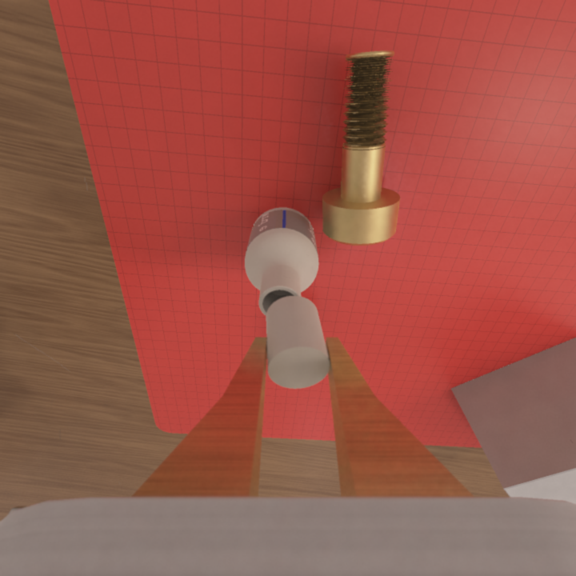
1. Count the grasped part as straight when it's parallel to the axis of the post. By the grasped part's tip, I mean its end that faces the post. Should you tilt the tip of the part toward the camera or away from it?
away
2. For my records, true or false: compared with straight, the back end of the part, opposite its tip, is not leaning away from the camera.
False
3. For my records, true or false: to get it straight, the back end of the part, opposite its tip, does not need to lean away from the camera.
True
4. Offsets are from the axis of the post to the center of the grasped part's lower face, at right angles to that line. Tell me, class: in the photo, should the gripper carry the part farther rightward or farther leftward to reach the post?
It should carry it farther leftward.
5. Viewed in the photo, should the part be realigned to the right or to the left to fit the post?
Left
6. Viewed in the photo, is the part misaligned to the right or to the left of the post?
Right
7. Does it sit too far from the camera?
Yes.
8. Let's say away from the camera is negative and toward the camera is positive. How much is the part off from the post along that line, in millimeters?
-2.4 mm
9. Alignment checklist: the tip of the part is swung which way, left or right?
left
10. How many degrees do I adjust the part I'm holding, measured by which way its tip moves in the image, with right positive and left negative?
5°
